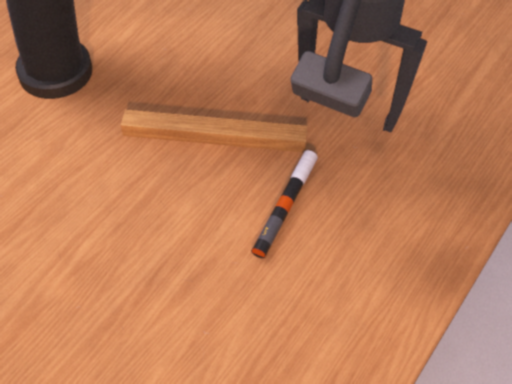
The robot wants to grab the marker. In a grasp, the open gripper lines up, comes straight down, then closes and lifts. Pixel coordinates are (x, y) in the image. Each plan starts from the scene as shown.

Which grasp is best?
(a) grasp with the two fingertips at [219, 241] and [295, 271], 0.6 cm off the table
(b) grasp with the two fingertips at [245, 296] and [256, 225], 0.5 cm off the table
(a)

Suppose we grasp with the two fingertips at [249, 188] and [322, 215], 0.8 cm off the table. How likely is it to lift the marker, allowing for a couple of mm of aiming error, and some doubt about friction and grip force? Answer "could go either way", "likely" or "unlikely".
likely

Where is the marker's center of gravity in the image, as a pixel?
[285, 202]

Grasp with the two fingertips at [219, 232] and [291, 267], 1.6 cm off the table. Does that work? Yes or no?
No

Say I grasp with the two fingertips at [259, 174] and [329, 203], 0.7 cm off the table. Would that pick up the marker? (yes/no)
yes

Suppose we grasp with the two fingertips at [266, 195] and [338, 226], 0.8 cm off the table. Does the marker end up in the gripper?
Yes

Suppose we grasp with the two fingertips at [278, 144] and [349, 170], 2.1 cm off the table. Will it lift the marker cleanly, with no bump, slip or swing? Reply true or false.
false

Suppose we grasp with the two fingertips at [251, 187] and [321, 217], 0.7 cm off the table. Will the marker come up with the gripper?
Yes

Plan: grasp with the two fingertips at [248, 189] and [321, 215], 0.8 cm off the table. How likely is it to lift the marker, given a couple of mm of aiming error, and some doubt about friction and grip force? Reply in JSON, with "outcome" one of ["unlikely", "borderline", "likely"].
{"outcome": "likely"}
